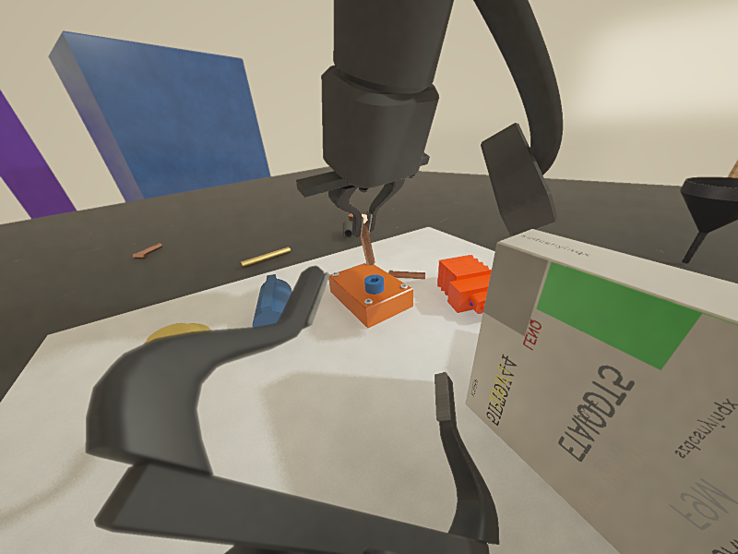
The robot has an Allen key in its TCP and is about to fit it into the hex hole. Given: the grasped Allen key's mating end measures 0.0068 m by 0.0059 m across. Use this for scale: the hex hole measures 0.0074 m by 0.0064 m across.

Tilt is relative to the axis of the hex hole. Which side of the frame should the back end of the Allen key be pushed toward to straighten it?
Right

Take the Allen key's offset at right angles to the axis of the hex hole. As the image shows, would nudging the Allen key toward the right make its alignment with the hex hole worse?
No
